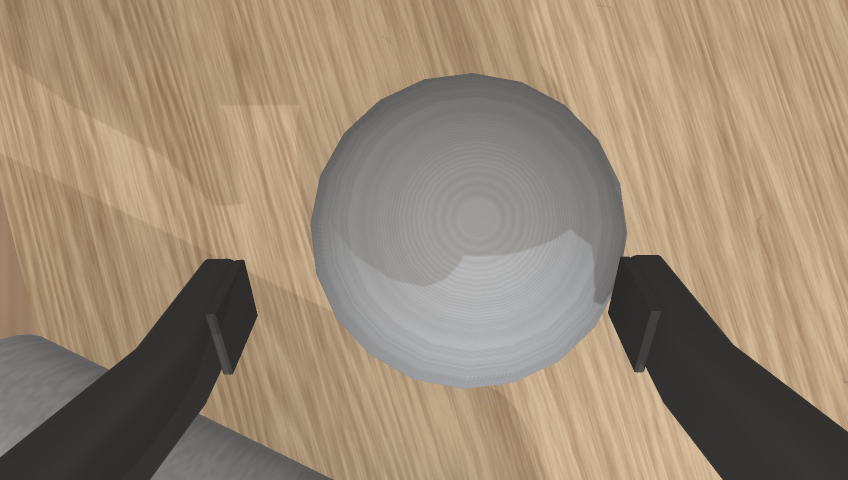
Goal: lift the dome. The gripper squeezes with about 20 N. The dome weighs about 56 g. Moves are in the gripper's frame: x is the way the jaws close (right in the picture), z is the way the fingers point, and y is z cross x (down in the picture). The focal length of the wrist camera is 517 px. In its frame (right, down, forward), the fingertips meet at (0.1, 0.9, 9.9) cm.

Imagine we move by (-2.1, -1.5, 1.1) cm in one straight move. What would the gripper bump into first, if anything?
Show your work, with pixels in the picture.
Path of the gripper's tip: (431, 286) to (321, 190)
Height above the table: 2.2 cm to 2.2 cm
After 0.3 cm, a finger hits the dome at (600, 297).
Answer: The dome

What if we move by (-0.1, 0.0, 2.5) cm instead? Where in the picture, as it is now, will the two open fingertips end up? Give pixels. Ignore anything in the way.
(277, 223) and (575, 220)
